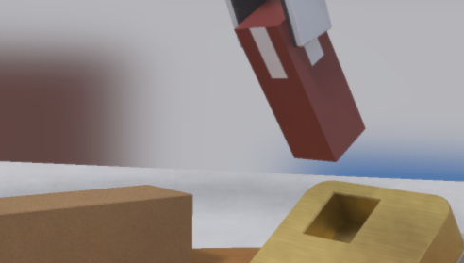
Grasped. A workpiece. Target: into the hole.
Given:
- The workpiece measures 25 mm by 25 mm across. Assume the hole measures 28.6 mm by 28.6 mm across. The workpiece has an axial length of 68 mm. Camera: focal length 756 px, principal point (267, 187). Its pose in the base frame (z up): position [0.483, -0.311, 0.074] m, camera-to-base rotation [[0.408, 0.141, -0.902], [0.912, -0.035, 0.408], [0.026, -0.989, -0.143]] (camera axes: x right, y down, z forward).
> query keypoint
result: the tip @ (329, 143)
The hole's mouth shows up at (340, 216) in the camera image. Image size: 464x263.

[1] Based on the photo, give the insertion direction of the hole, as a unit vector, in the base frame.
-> [-0.23, 0.57, -0.79]
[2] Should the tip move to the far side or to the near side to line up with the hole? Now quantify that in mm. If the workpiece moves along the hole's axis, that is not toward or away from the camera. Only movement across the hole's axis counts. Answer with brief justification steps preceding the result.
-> Tip at (329, 143), hole at (340, 216)
Gap along the axis ≈ 37.5 mm
Pushed straight in, it lands at (357, 201)
Its miss has a component of 6.0 px to the far side
Scale that way ≈ 1.27 px/mm
Offset = 6.0 / 1.27 = 4.7 mm
=> near side, 4.7 mm
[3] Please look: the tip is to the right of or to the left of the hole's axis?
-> right
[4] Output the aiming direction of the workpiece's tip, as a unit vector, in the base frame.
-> [-0.19, 0.53, -0.82]
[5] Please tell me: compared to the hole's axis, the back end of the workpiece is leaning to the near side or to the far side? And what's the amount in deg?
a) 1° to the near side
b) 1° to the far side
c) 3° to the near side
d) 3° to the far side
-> d
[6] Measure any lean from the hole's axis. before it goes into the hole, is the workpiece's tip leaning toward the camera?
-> yes
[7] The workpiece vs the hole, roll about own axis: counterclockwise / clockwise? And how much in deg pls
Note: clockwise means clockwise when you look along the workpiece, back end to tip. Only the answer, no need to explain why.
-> 0°
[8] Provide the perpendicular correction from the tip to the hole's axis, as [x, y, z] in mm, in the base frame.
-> [0.3, -9.2, -6.8]
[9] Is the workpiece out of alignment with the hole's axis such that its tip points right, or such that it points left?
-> left
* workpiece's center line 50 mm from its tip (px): (289, 49)
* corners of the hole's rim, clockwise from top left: (333, 192), (379, 200), (349, 242), (302, 232)
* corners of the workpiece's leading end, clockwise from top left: (323, 126), (365, 128), (336, 162), (294, 158)
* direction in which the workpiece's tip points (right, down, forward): [0.39, 0.77, 0.51]
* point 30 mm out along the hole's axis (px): (317, 170)
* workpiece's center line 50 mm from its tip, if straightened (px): (287, 54)
